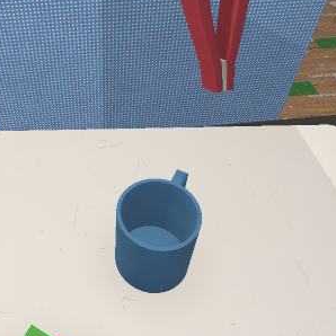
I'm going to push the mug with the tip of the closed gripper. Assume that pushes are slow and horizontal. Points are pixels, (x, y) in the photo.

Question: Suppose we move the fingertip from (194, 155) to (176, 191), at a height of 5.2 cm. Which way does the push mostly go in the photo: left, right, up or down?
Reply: down

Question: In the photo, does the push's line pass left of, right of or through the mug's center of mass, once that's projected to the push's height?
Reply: Through it

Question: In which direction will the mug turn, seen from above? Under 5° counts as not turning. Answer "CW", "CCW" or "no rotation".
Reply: no rotation
